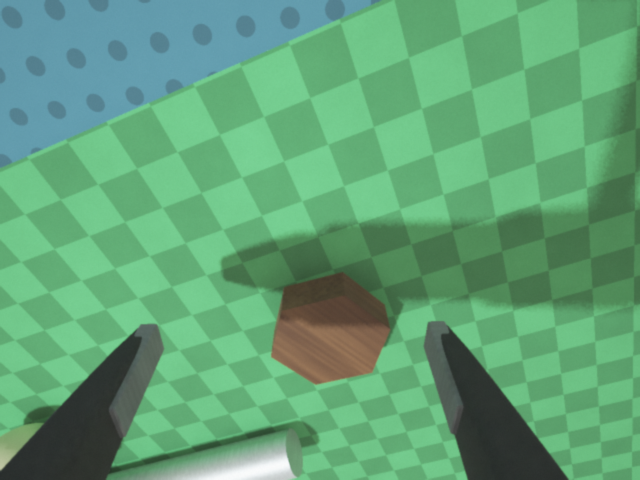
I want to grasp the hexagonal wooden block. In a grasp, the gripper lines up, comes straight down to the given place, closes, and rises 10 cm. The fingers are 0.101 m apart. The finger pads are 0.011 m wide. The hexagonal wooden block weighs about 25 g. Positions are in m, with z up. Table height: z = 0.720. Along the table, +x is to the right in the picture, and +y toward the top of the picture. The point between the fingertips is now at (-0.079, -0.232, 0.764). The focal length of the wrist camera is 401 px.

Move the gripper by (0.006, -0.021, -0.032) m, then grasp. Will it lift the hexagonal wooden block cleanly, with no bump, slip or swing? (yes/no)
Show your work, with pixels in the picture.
Open fingertips: (206, 320) and (416, 318)
Their height above the table: 0.011 m
Way in: clear.
The fingers overlap it by 0.007 m from their tips.
Width at the pads: 0.053 m
Once gripped, the pads press on it about 5° from head-on.
Weight: about 25 g
Center of mass: (328, 330), 0.009 m horizontally from the middle of where it's gripped
The pads can hold that.
Answer: yes
